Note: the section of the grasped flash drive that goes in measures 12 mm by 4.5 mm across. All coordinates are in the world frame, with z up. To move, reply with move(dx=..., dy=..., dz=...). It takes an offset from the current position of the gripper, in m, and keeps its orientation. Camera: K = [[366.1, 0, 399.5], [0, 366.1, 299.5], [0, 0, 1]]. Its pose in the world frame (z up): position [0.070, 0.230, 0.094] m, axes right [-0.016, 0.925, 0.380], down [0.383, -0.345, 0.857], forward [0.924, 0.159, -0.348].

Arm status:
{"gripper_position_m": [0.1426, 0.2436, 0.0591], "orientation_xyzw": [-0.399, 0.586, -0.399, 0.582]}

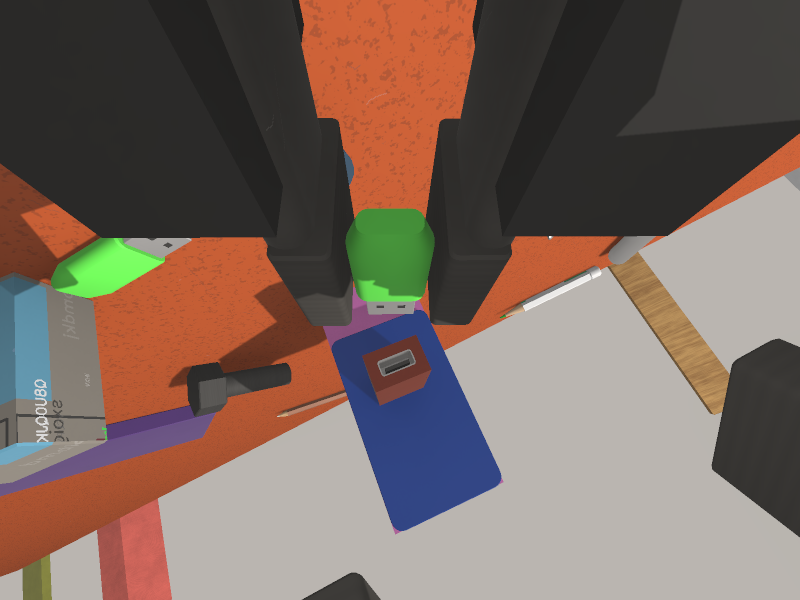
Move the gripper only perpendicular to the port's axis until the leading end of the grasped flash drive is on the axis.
move(dx=0.0000, dy=-0.0002, dz=0.0055)
